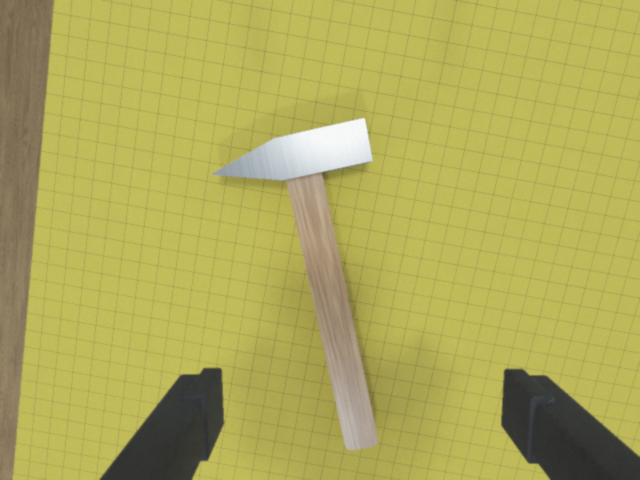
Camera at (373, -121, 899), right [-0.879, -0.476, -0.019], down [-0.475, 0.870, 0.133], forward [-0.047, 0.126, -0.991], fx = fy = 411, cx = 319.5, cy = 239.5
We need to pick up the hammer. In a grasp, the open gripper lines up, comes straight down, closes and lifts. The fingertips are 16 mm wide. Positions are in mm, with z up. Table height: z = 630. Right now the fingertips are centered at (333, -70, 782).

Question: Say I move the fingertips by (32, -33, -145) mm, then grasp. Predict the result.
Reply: It's held firmly, and lifts cleanly.

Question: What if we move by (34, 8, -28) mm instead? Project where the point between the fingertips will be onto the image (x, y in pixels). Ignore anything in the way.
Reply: (263, 333)

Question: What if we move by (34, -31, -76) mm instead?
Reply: (317, 228)

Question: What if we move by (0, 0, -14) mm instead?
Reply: (358, 376)
